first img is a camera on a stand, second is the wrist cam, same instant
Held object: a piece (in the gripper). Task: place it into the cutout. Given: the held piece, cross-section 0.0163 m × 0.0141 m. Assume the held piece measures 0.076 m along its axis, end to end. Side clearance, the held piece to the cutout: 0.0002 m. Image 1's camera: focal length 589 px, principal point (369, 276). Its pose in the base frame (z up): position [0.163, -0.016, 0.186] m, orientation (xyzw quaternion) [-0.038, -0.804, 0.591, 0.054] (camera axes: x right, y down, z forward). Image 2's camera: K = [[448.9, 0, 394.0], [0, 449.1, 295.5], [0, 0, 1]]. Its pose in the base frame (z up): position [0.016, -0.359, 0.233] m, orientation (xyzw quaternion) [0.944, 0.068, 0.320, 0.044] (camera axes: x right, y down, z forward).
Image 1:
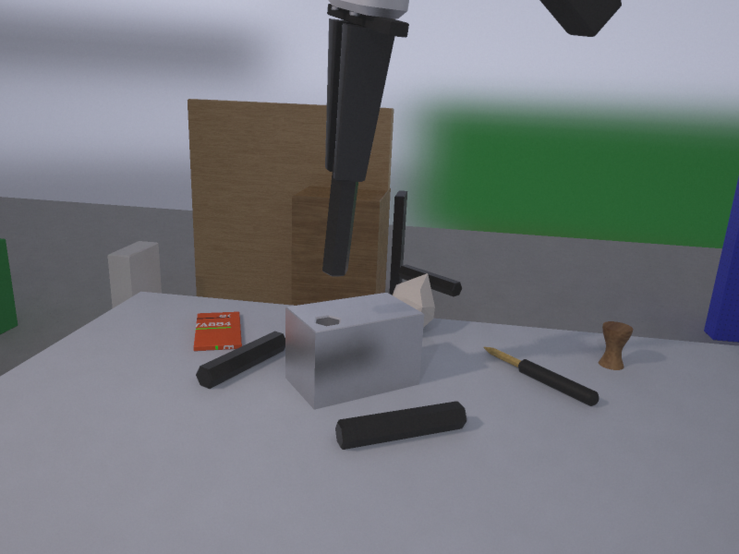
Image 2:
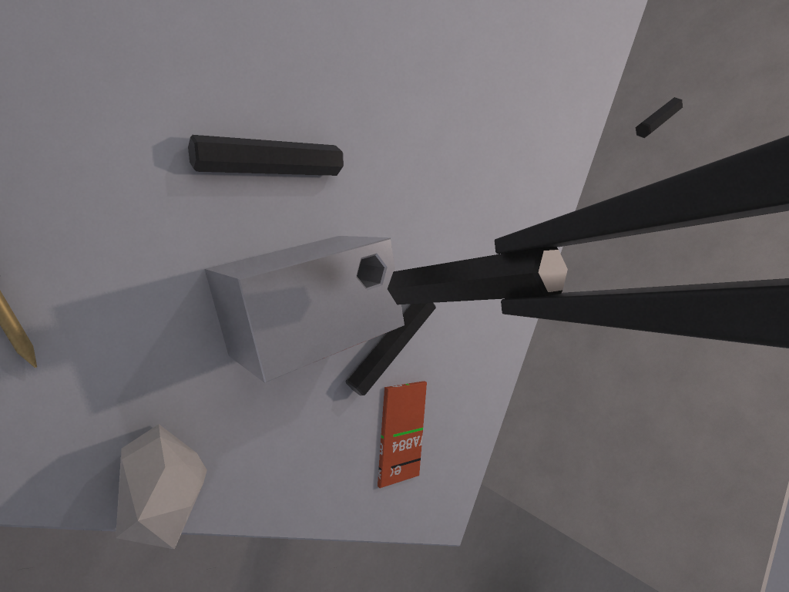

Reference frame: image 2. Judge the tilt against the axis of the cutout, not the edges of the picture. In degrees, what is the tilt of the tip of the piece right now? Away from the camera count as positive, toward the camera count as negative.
+4°

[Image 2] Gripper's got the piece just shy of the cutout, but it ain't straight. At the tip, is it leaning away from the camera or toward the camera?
Away

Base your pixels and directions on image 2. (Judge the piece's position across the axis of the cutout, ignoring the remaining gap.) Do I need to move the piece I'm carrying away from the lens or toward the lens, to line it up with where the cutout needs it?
I need to move it away from the lens.

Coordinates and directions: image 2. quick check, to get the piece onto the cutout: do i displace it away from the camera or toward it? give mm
away from the camera, 4.1 mm
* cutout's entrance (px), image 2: (371, 271)

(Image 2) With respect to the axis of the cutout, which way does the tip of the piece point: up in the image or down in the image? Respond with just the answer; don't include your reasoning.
down

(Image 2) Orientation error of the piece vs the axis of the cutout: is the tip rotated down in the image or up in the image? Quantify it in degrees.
down, 10°
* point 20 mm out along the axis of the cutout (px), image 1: (328, 290)
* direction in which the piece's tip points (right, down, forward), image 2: [-0.56, 0.05, 0.82]
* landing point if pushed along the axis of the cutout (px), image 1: (333, 317)
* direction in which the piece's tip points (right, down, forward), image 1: [-0.13, 0.89, 0.44]
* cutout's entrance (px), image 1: (327, 320)
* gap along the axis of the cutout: 30.1 mm
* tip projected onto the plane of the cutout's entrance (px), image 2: (363, 280)
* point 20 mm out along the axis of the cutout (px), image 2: (396, 275)
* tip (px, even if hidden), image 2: (401, 287)
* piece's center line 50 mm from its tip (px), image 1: (343, 194)
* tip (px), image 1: (334, 271)

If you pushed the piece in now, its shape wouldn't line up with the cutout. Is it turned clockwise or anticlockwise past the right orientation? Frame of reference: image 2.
It's turned clockwise past it.
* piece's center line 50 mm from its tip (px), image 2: (486, 278)
